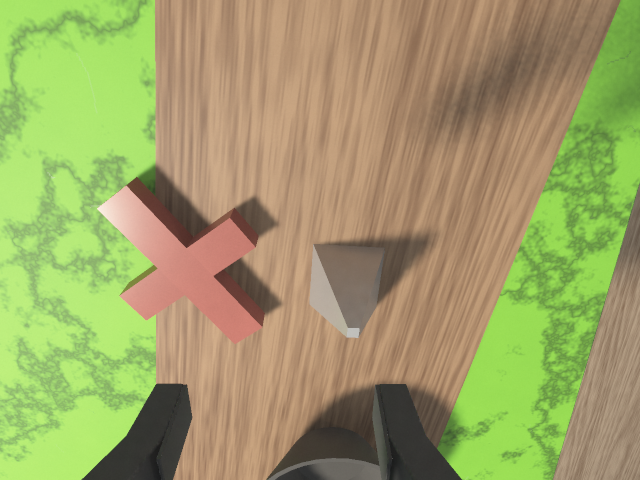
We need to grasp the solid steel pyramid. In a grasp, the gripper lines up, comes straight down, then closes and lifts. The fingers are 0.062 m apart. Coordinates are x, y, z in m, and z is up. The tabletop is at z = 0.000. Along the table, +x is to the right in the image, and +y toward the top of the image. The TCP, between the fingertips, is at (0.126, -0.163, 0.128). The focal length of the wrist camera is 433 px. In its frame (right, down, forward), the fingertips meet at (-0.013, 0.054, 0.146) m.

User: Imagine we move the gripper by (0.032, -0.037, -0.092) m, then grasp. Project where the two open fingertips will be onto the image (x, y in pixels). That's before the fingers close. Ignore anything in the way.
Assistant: (297, 322) and (406, 322)

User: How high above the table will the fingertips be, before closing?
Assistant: 0.036 m

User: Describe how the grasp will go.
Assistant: It's held firmly, and lifts cleanly.
